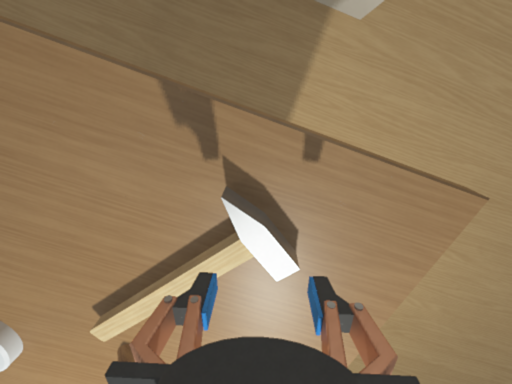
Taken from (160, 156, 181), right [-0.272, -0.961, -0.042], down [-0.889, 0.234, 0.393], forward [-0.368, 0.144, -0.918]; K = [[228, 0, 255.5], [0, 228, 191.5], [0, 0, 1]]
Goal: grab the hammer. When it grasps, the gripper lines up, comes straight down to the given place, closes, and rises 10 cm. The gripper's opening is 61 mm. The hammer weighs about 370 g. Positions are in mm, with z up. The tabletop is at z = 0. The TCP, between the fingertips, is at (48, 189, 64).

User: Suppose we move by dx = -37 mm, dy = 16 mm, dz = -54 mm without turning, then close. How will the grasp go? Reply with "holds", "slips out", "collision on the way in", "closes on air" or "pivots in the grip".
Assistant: collision on the way in

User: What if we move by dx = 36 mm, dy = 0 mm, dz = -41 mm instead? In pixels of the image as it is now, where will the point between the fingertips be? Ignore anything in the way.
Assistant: (251, 208)

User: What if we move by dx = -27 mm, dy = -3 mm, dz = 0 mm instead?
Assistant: (276, 310)
